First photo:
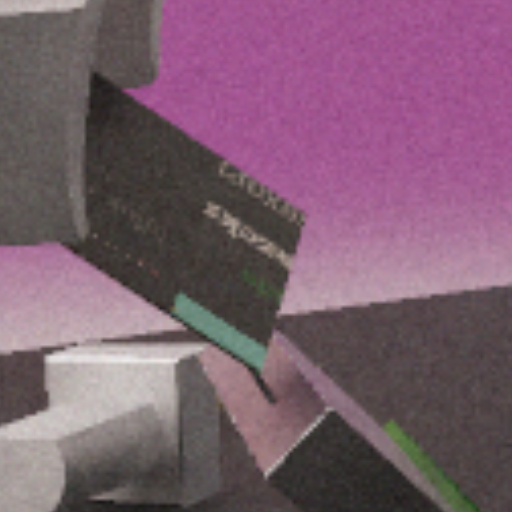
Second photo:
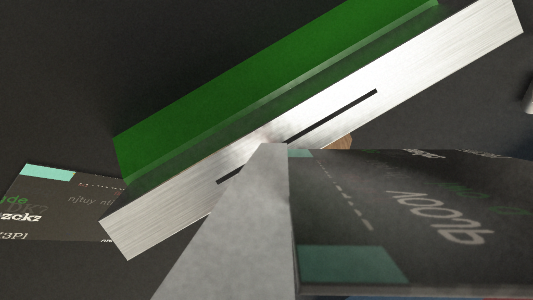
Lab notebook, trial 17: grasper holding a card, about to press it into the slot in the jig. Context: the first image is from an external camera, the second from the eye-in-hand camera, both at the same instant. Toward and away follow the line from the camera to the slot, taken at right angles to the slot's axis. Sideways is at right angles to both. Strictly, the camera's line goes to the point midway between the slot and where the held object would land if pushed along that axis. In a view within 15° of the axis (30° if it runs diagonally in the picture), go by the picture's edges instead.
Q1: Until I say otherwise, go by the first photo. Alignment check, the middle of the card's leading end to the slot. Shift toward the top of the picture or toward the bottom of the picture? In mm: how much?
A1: 14.8 mm down
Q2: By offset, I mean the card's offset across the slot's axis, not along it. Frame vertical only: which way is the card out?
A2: Toward the top
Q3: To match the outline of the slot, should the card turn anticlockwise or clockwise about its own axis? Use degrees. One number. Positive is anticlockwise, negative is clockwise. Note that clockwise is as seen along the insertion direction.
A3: 30
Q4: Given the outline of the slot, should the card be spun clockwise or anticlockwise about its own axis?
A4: Anticlockwise
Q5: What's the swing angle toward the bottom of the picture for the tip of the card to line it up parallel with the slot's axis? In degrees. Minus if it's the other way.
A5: 9
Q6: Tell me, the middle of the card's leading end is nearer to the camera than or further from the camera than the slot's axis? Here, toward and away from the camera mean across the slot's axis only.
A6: Further
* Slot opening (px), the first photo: (259, 380)
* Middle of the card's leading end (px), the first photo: (284, 292)
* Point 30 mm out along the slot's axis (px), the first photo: (139, 269)
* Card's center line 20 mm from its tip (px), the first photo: (196, 233)
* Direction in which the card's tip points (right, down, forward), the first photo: [0.84, 0.51, 0.20]
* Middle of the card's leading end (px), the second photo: (376, 150)
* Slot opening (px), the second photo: (296, 136)
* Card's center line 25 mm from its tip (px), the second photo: (405, 162)
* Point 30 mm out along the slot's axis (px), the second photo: (319, 161)
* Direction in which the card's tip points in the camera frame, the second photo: [0.03, -0.10, 0.99]
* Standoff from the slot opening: 4.9 mm
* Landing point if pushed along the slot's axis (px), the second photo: (370, 147)
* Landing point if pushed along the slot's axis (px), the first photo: (302, 309)
